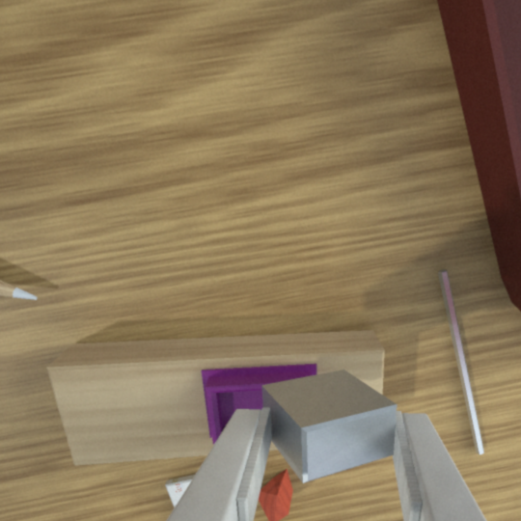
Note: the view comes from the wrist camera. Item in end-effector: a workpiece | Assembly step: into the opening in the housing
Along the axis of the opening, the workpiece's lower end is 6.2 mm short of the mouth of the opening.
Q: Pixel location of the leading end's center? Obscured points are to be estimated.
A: [304, 398]
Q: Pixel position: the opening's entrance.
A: [261, 413]
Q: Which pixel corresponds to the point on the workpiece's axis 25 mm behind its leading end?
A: [346, 437]
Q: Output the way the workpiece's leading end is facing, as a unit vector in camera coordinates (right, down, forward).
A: [-0.46, -0.27, 0.85]
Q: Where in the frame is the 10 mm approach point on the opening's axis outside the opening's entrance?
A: [260, 432]
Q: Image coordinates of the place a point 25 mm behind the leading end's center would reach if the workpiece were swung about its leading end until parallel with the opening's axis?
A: [310, 451]
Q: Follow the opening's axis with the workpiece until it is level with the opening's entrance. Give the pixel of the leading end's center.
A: [302, 388]
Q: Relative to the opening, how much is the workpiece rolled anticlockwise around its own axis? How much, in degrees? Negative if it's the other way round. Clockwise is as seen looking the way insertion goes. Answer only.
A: -1
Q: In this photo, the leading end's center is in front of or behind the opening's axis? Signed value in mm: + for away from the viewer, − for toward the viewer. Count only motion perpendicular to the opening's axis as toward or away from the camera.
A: -8.1
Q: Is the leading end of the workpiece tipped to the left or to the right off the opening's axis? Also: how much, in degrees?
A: Left, 20°
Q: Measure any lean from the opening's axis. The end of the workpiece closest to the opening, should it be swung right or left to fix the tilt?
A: It should be swung right.
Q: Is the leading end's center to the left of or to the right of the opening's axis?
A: Right
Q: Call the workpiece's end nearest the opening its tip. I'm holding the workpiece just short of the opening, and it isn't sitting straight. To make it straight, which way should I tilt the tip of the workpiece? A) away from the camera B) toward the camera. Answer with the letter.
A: B
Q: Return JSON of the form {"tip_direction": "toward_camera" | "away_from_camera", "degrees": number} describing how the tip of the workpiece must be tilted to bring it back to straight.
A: {"tip_direction": "toward_camera", "degrees": 5}
